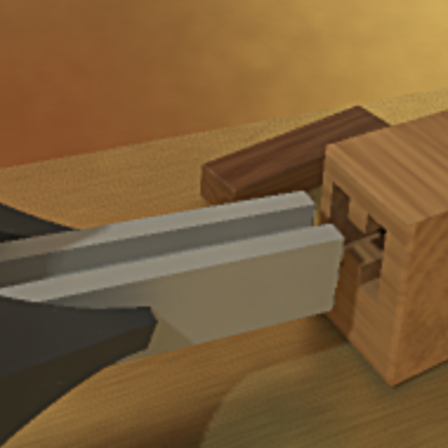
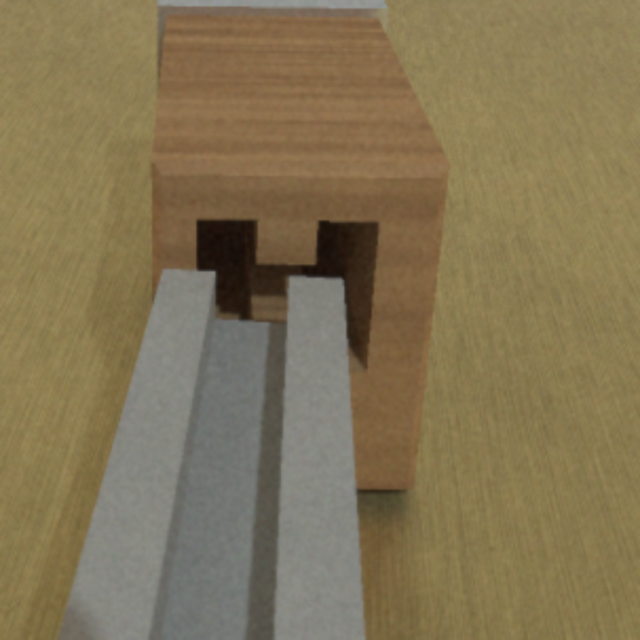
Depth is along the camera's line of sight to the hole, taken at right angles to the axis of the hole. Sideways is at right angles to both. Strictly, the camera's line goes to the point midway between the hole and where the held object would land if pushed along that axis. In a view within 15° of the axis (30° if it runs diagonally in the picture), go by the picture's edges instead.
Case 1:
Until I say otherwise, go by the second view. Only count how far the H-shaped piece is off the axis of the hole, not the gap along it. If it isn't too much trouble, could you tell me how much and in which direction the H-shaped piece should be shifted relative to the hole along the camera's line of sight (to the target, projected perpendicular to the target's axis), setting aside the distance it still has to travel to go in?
2 mm toward the camera
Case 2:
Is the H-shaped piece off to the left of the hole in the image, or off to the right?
It's off to the left.
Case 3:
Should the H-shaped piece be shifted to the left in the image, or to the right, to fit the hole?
It should be shifted to the right.
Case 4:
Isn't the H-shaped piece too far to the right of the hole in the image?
No
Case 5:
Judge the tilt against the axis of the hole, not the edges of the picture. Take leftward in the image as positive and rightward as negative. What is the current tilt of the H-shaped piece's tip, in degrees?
-5.2°
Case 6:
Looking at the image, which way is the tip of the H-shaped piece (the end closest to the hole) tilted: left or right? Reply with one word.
right
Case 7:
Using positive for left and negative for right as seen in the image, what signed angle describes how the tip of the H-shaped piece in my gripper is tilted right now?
-5.2°
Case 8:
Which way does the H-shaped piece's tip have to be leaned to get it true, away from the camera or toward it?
Toward
